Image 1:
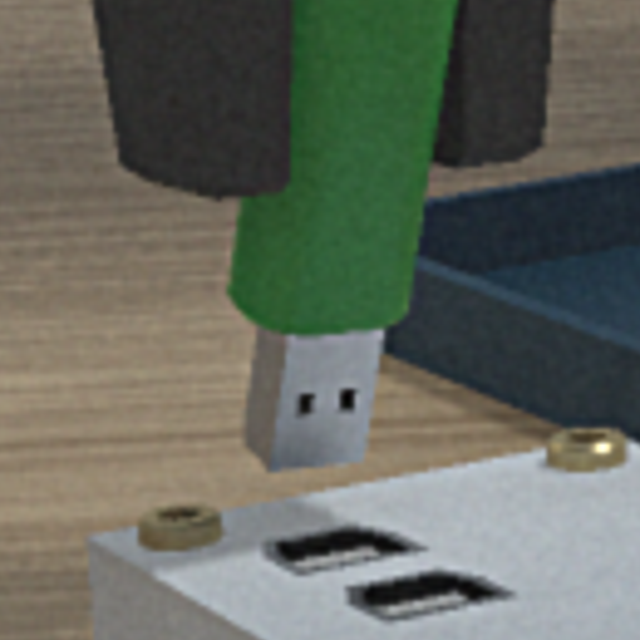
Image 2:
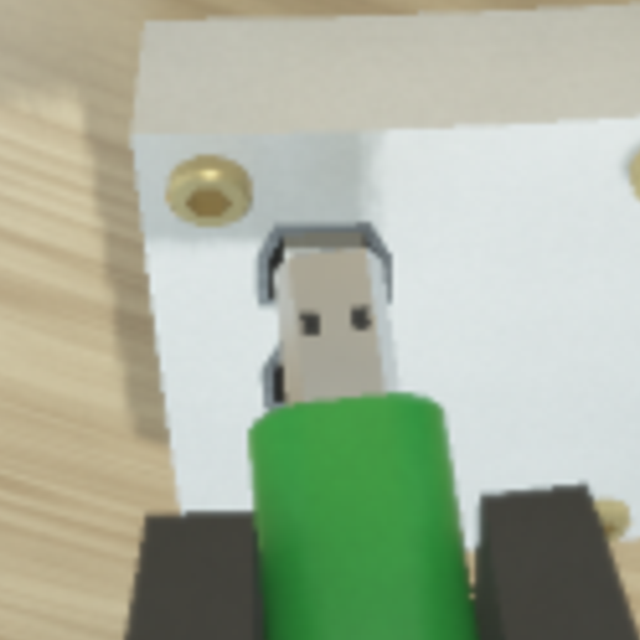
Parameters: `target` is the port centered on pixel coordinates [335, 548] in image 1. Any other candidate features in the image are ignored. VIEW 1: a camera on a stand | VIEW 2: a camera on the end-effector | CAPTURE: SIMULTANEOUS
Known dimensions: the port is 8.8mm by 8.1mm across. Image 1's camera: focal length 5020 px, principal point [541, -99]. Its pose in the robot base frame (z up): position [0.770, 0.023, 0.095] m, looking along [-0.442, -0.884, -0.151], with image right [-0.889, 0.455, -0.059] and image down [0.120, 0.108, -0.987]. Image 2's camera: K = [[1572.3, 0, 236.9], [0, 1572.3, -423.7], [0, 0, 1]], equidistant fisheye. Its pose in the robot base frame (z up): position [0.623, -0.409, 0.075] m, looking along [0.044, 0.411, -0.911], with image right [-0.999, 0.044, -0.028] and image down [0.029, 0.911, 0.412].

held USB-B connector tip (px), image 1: [295, 446]
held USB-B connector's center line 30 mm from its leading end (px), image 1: [349, 87]
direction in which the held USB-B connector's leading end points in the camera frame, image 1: [-0.15, 0.92, 0.35]
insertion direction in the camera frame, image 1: [0.06, 0.99, 0.15]
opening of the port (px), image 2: [323, 265]
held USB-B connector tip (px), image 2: [328, 269]
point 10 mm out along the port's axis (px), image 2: [325, 363]
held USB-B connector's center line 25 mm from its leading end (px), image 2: [366, 592]
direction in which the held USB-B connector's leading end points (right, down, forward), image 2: [-0.07, -0.65, 0.76]
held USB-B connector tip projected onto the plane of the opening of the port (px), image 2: [326, 207]
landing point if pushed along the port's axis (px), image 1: [301, 527]
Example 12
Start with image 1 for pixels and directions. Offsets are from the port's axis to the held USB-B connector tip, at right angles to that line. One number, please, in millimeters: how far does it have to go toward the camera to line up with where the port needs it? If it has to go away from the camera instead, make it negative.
+6.5 mm
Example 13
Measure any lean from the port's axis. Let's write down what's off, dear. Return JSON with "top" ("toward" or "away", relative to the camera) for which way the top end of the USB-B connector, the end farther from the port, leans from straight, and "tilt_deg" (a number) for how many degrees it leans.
{"top": "toward", "tilt_deg": 13}
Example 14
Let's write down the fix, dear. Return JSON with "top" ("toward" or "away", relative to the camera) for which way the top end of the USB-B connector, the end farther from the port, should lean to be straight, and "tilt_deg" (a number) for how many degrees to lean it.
{"top": "away", "tilt_deg": 13}
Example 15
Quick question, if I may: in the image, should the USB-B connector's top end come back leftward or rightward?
It should come back 11° leftward.
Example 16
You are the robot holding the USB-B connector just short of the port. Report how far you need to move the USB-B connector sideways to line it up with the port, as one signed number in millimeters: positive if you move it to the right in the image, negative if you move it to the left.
+2.5 mm
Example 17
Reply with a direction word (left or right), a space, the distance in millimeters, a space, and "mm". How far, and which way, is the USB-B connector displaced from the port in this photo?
left 2.5 mm
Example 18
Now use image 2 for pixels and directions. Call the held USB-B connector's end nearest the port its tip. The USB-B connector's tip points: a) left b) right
a
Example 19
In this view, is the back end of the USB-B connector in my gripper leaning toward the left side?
No
